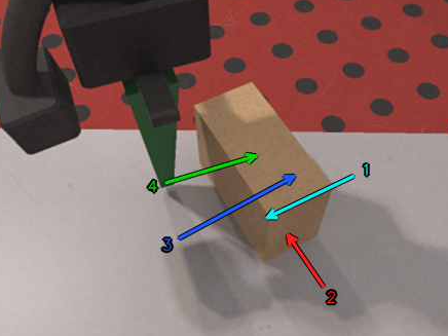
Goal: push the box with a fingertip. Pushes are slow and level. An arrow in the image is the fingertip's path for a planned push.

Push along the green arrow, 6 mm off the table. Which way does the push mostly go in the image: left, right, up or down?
right

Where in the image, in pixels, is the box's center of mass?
(257, 173)

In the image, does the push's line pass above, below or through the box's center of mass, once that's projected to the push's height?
Above it

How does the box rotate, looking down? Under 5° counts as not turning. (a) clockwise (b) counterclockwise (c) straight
a
